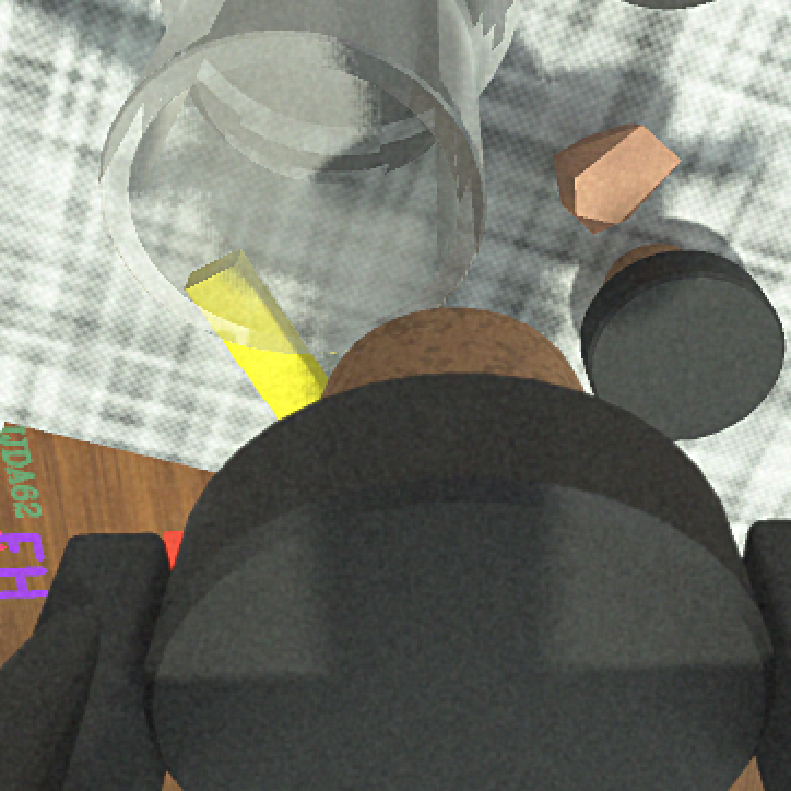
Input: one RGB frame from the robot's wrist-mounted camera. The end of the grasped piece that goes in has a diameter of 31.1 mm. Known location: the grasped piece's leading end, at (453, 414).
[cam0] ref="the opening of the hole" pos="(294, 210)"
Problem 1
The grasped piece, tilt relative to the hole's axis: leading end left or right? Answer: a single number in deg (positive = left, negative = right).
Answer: -1

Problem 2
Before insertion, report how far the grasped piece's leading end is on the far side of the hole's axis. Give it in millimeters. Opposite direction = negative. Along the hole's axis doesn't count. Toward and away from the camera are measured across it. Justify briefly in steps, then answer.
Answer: Leading end at (453, 414), hole at (294, 210)
Gap along the axis ≈ 10.4 mm
Pushed straight in, it lands at (450, 342)
Its miss has a component of 121.5 px farther from the camera
Scale that way ≈ 7.81 px/mm
Offset = 121.5 / 7.81 = 15.6 mm
Answer: 15.6

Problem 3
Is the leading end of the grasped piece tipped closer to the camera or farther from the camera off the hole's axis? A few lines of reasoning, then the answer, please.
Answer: If it were straight, the grasped piece would be seen about 45° from end-on
It's seen about 41° from end-on
Its back end leans 45 - 41 = 4° closer to the camera, so its leading end points farther from the camera
Answer: Farther

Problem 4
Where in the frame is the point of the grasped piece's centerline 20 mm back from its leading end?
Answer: (457, 587)

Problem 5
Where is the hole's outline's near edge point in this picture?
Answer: (297, 62)

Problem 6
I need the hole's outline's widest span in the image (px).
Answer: 330

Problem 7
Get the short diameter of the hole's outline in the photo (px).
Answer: 270

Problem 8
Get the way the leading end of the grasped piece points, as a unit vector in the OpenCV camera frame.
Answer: [-0.02, -0.43, 0.90]
